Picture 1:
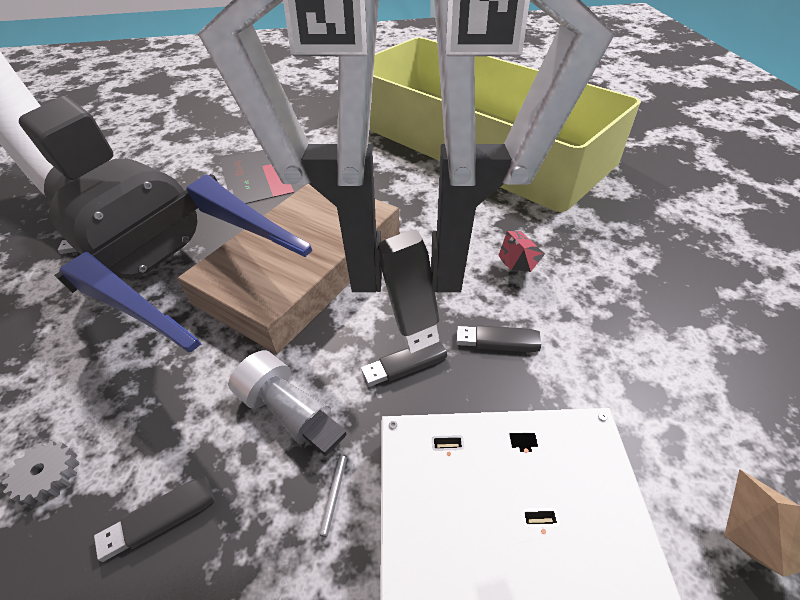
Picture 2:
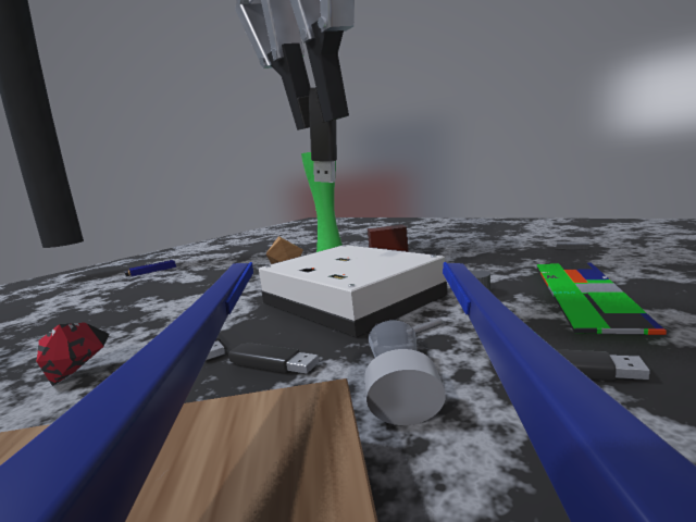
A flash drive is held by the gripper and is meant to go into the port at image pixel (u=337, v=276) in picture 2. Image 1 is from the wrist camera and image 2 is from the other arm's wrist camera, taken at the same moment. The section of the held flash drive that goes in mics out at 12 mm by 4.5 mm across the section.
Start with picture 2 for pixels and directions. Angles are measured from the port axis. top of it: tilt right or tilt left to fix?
left
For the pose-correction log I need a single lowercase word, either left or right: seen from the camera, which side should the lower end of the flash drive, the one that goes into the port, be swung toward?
right
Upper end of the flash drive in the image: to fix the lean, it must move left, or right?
left
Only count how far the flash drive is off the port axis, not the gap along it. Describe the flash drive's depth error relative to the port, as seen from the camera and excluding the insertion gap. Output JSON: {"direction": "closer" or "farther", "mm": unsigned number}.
{"direction": "closer", "mm": 15}
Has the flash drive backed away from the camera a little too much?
No
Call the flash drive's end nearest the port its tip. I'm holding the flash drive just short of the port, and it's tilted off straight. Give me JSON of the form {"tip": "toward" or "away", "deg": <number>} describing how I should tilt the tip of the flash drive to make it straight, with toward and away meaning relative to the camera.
{"tip": "toward", "deg": 6.3}
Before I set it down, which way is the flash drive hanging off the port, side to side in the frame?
Left
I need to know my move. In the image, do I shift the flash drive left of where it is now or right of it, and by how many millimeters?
Right of it, 1 mm
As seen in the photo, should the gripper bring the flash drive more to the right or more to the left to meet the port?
It should bring it more to the right.
